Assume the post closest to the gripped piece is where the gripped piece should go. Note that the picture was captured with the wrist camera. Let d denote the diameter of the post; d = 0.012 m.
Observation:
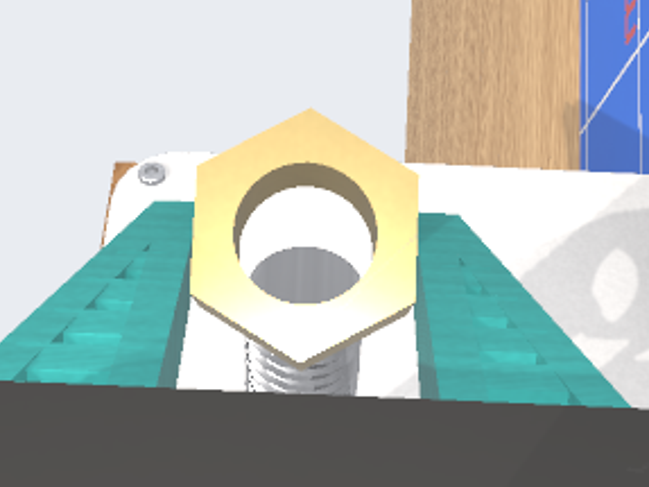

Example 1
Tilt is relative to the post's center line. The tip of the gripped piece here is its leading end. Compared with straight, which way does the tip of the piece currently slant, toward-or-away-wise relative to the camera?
Away from the camera
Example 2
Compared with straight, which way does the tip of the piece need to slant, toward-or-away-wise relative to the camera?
Toward the camera
